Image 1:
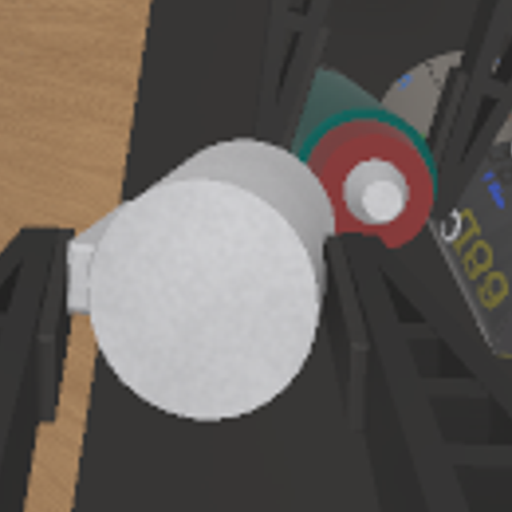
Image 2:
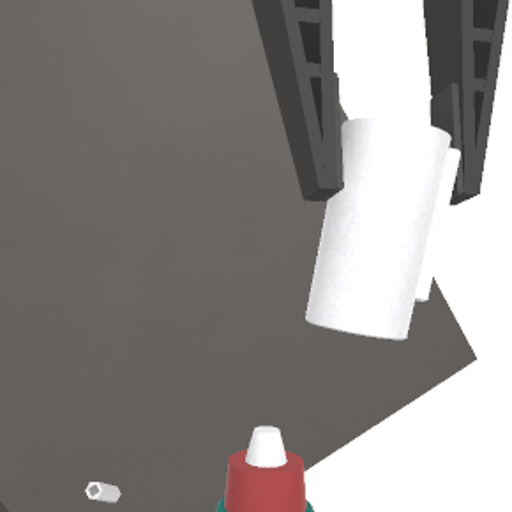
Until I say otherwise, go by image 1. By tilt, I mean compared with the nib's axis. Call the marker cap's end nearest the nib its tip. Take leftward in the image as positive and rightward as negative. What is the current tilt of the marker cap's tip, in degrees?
-9°
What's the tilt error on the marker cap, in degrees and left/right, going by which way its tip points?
9° right
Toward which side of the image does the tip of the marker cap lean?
Right
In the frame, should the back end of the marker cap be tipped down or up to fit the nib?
down
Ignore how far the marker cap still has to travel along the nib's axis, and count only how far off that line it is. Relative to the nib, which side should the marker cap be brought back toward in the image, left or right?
Right
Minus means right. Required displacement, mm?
-16.7 mm
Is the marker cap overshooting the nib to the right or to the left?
left
